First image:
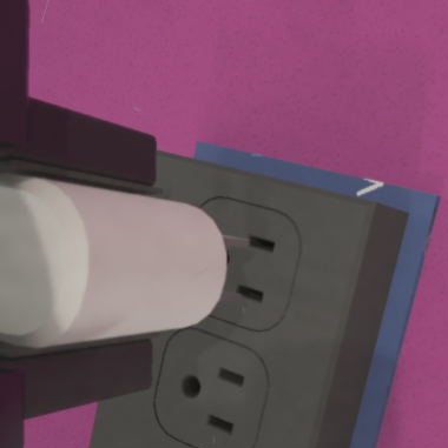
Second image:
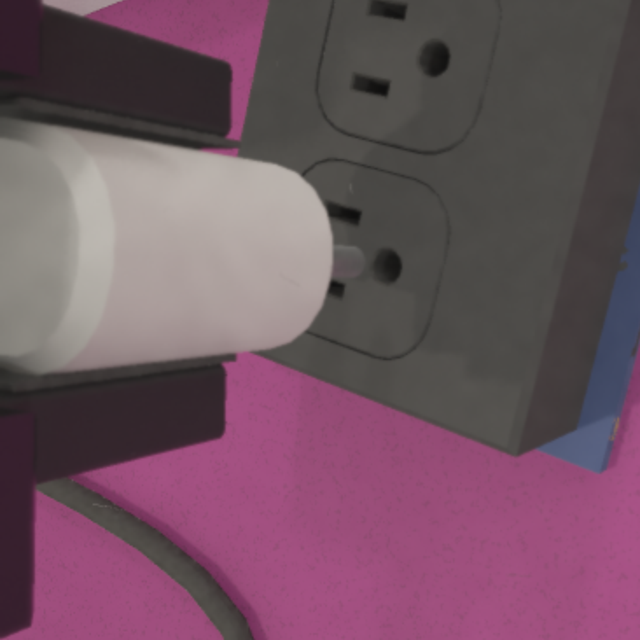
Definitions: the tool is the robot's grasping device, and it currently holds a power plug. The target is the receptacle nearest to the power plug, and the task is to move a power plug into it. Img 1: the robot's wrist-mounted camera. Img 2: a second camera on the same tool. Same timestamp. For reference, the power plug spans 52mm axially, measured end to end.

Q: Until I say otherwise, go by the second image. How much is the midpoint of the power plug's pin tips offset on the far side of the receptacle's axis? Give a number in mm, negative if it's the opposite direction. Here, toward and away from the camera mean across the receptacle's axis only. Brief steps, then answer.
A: The second image: leading end at [324, 255], receptacle at [357, 257]
The first image: leading end at [216, 263], receptacle at [238, 263]
Let g be the gap along the axis, d the offset away from the second image's camera, and s the offset downward in the second image
s ≈ -0.3 mm
In the second image it looks 5.2 mm out along the axis: 0.59 g + 0.81 d = 5.2
In the first image it looks 5.0 mm out along the axis: 0.56 g - 0.83 d = 5.0
Solving: g = 8.9 mm, d = 0.0 mm
Answer: 0.0

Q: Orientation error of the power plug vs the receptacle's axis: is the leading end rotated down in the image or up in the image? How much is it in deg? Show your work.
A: Leading end at [324, 255]
50 mm back along its center line: [12, 244]
If it were straight, that would be at [12, 244]
The difference has a component of 0.0 px up in the image
At about 9.65 px/mm, that's 0.0 / 9.65 = 0.0 mm
Its back end leans asin(0.0 / 50) = 0° that way
Answer: 0 deg

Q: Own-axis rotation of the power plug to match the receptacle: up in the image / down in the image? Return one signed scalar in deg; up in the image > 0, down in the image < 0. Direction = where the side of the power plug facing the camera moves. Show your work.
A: Across its leading end, its midline runs from [317, 298] to [331, 210]
Matched to the receptacle, that would run from [314, 298] to [333, 211]
So it's rolled about 4° up in the image
Answer: -4

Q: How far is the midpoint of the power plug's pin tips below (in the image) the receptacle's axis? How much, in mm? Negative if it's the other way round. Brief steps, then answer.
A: Leading end at [324, 255], receptacle at [357, 257]
Gap along the axis ≈ 8.8 mm
Pushed straight in, it lands at [358, 256]
Its miss has a component of 1.6 px up in the image
Scale that way ≈ 5.95 px/mm
Offset = 1.6 / 5.95 = 0.3 mm
Answer: -0.3
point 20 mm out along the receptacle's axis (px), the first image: [184, 261]
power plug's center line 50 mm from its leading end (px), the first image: [14, 259]
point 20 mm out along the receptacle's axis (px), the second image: [274, 255]
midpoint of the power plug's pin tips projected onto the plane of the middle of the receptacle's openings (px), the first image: [237, 264]
